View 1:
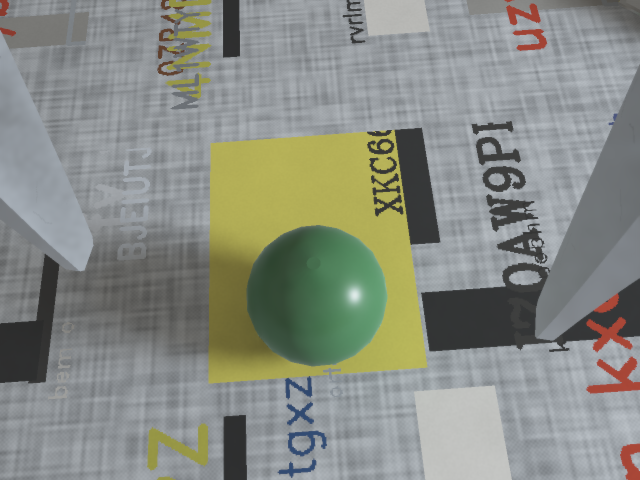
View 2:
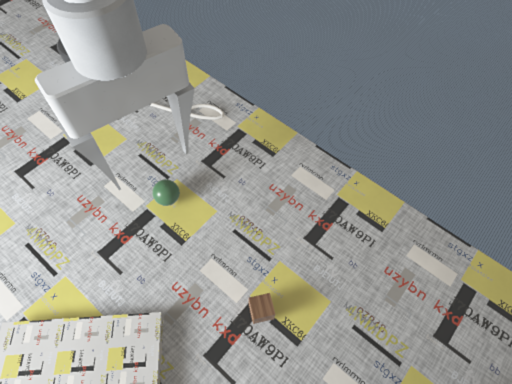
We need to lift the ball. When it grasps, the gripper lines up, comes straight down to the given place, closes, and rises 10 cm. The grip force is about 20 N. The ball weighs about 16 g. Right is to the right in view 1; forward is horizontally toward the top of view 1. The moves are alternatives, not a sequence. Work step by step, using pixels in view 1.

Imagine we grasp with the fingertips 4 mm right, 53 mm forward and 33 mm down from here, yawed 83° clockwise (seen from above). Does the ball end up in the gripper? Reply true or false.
Open fingertips: [319, 324] and [334, 41]
Their height above the table: 24 mm
Way in: a finger hits the ball at [311, 310].
Answer: false

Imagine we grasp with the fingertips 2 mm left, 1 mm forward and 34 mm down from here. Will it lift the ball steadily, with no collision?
Open fingertips: [120, 315] and [494, 372]
Their height above the table: 23 mm
Way in: clear.
The fingers overlap it by 10 mm from their tips.
They meet a corner or a slope.
That's too steep for friction to hold.
Answer: No

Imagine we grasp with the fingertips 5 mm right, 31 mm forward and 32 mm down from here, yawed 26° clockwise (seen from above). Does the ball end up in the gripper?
Open fingertips: [194, 150] and [485, 328]
Their height above the table: 25 mm
Way in: clear.
The fingers overlap it by 9 mm from their tips.
They meet a corner or a slope.
That's too steep for friction to hold.
Answer: No

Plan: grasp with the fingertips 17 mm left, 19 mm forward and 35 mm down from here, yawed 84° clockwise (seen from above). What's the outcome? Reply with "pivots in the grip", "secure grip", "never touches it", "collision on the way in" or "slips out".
Open fingertips: [227, 465] and [267, 135]
Their height above the table: 21 mm
Way in: clear.
The fingers overlap it by 9 mm from their tips.
They meet a corner or a slope.
That's too steep for friction to hold.
Answer: slips out

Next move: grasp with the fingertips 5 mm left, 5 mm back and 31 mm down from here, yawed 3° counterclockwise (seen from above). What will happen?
Open fingertips: [100, 343] and [488, 381]
Their height above the table: 26 mm
Way in: clear.
Between the pads: nothing. They close 1 mm to the side of it.
Answer: The fingers miss it, and close on air.
